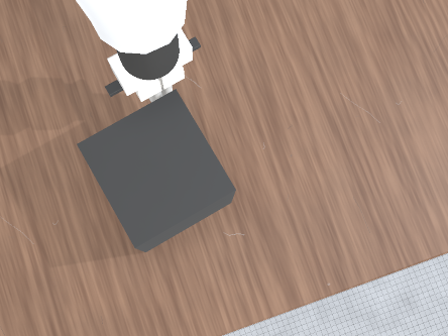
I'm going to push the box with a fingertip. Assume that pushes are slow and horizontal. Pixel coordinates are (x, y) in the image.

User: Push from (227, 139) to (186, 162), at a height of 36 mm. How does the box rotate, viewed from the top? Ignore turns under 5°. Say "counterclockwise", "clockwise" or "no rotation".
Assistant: no rotation
